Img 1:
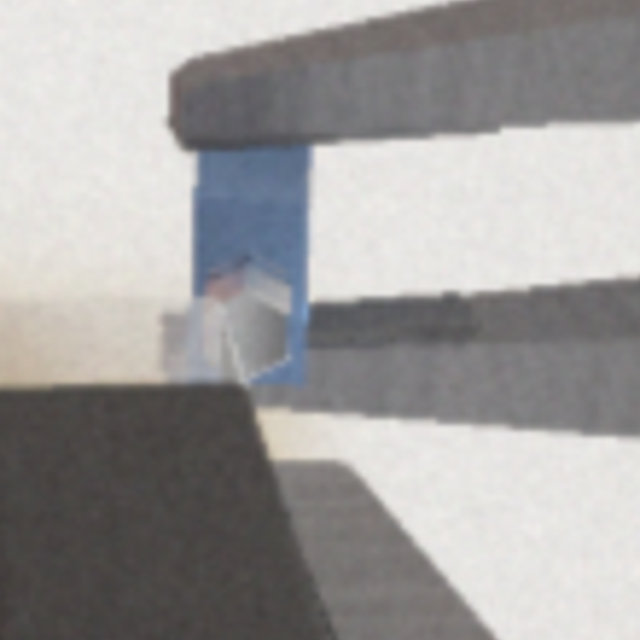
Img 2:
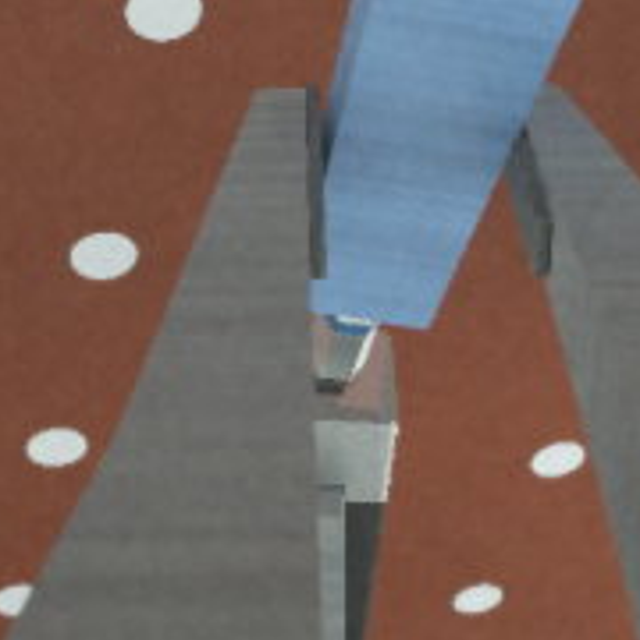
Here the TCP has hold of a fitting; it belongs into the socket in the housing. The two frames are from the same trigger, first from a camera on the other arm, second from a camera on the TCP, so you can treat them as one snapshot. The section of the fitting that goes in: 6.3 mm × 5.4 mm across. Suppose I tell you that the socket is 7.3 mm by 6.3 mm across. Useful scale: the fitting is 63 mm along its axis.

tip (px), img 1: (245, 335)
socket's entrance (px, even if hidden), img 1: (96, 420)
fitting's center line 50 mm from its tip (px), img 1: (256, 178)
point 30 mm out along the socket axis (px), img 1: (65, 243)
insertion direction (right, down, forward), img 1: [-0.01, 0.38, -0.93]
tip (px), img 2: (333, 358)
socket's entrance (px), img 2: (324, 372)
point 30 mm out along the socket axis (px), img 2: (348, 151)
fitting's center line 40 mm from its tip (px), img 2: (436, 61)
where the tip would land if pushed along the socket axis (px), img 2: (324, 442)
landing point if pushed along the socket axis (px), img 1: (272, 413)
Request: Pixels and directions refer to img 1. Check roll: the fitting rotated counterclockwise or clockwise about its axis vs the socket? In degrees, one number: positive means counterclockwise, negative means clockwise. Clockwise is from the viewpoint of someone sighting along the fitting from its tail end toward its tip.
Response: 0
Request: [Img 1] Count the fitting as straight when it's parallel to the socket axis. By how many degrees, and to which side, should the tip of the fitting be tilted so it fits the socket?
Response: 7° to the right
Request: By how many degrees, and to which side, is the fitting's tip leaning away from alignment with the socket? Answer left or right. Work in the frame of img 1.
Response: 7 degrees, left
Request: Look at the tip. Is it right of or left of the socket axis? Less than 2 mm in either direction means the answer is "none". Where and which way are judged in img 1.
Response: right
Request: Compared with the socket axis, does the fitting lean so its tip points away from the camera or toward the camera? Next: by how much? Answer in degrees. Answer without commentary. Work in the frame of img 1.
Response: toward, 9°
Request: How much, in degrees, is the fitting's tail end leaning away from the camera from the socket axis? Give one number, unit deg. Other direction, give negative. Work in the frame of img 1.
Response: 9
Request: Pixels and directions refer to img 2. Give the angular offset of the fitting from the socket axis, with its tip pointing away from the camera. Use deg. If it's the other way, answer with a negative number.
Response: 8
